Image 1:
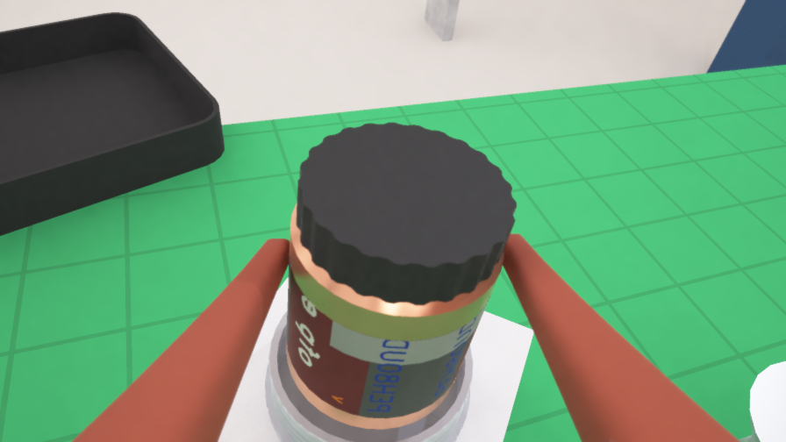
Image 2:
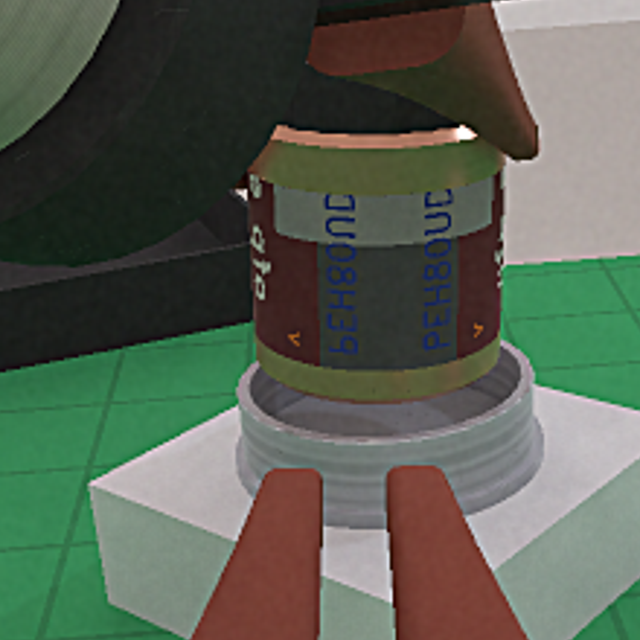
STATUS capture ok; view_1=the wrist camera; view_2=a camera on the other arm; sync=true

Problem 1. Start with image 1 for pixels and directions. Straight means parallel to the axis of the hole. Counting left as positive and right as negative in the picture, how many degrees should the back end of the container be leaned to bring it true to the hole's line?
2.9°
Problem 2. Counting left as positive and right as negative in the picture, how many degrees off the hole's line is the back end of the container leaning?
-2.9°
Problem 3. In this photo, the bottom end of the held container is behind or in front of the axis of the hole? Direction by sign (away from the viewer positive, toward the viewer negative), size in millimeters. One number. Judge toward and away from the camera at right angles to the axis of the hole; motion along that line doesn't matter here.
-3.4
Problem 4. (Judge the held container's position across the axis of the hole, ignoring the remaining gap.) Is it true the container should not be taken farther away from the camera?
No
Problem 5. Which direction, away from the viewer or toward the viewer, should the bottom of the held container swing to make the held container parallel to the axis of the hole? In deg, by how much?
1.1 degrees away
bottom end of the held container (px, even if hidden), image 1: (372, 350)
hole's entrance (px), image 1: (372, 351)
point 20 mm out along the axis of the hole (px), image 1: (377, 313)
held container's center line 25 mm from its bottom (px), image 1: (384, 298)
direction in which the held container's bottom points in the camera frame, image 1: [-0.15, 0.72, 0.68]
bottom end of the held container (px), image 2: (377, 357)
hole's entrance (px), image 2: (384, 376)
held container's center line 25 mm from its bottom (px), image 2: (376, 244)
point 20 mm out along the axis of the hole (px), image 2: (379, 288)
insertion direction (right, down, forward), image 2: [0.07, 0.90, 0.43]
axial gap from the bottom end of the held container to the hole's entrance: 5.7 mm
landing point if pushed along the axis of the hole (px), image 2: (379, 382)
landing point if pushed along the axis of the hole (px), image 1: (371, 361)
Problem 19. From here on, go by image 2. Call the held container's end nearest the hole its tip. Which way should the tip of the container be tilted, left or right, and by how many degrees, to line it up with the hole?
Right, 3.1 degrees
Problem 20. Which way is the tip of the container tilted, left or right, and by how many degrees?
Left, 3.1 degrees
